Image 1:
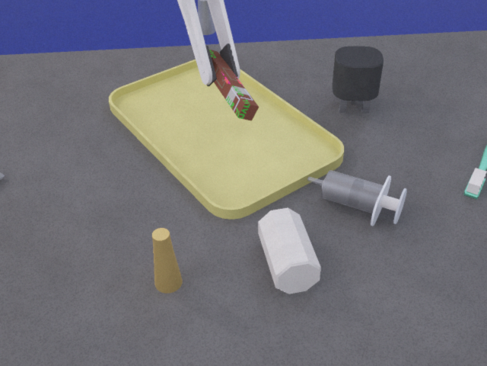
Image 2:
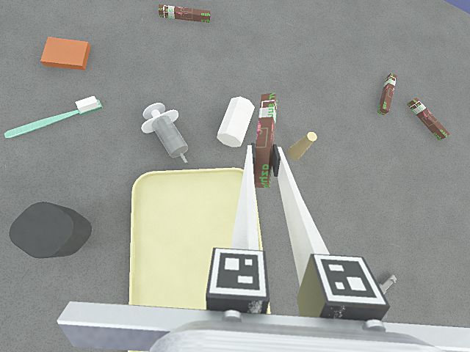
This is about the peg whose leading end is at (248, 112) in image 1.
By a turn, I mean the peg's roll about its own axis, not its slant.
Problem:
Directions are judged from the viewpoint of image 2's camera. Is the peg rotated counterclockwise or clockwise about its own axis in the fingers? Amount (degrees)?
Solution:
counterclockwise, 19 degrees
